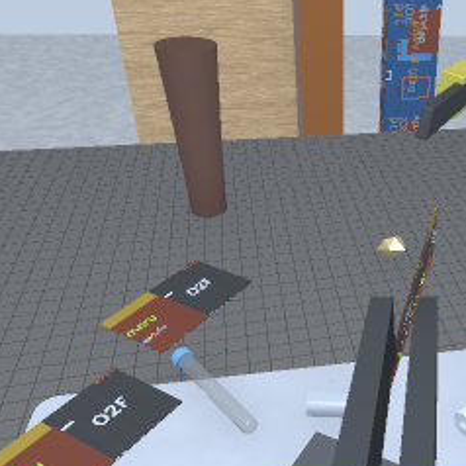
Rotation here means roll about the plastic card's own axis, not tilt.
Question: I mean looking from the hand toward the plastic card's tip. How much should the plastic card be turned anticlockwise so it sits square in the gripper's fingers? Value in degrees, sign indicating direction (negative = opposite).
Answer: +18
